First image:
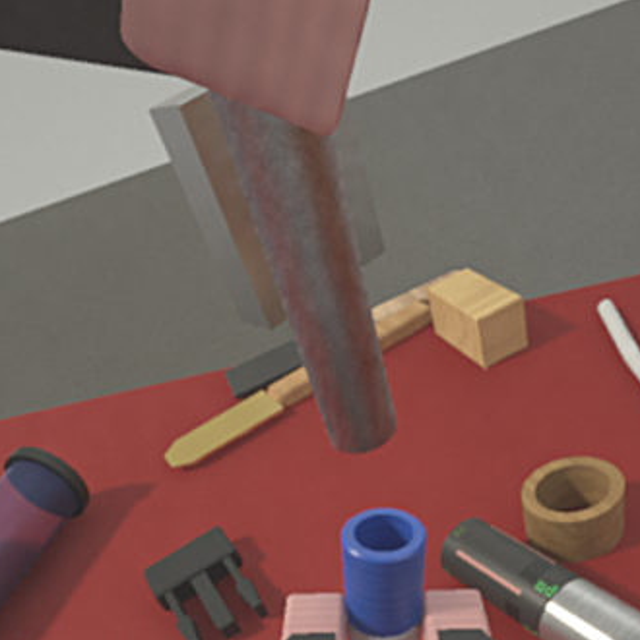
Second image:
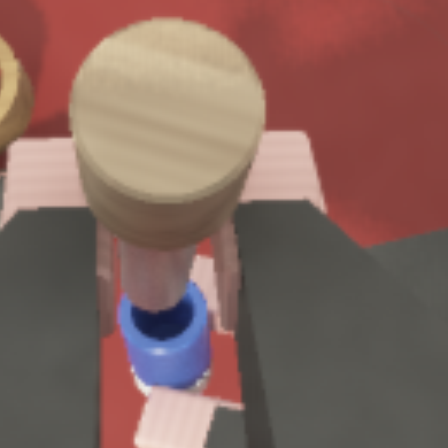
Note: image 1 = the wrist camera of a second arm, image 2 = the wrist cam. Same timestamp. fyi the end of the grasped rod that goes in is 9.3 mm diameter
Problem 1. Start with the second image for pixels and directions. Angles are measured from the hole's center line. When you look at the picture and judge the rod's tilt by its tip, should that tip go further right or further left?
The tip should go further right.
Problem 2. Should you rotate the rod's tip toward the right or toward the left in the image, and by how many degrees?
Toward the right, 3°
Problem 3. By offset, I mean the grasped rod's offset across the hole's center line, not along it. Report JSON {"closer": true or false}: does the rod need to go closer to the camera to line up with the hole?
{"closer": false}
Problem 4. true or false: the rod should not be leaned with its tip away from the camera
true
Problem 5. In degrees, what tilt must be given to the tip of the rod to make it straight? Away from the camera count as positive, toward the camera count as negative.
-15°
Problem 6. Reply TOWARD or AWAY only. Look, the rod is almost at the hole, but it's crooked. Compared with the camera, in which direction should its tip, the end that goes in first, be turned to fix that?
TOWARD
